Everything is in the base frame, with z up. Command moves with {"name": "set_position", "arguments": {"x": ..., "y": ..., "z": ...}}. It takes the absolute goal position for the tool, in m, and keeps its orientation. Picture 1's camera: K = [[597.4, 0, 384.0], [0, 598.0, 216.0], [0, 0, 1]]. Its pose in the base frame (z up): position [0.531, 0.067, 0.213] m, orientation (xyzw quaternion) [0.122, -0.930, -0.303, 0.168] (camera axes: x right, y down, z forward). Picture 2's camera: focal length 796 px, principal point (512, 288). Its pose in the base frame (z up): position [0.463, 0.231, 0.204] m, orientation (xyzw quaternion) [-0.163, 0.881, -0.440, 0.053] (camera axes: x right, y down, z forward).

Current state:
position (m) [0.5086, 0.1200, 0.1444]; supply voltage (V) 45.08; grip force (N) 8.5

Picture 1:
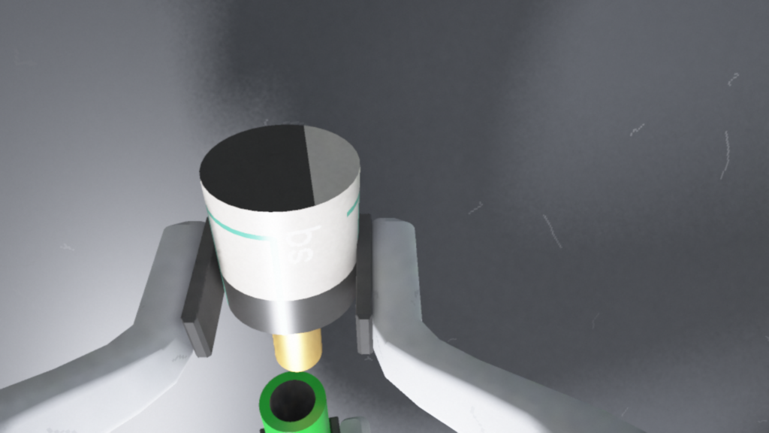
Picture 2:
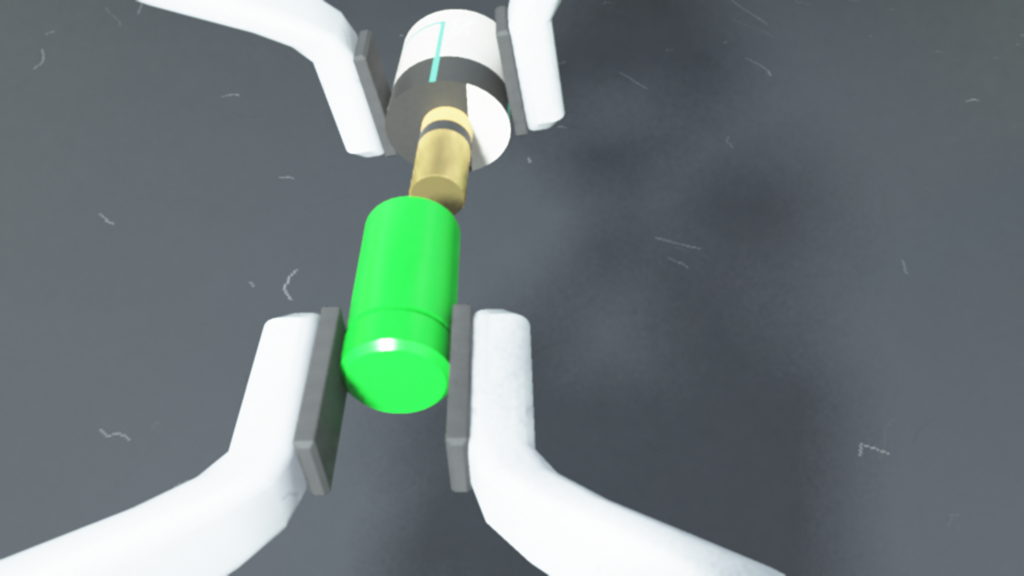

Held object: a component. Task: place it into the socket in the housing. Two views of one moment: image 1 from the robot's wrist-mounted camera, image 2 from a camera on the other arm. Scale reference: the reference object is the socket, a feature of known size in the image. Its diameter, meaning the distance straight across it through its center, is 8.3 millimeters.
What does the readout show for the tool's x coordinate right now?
0.5086

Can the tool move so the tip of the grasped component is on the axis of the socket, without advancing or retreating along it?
{"name": "set_position", "arguments": {"x": 0.5108, "y": 0.1212, "z": 0.1470}}
